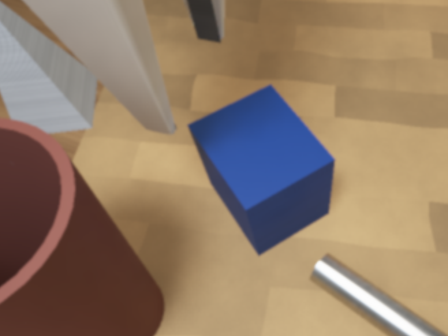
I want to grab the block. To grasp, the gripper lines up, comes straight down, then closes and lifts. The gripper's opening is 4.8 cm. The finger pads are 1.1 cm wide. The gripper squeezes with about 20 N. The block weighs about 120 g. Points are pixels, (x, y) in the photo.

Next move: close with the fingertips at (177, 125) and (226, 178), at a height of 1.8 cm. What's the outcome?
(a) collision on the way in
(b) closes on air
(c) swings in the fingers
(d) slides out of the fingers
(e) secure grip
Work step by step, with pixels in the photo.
Way in: a finger hits the block at (204, 144).
Answer: a
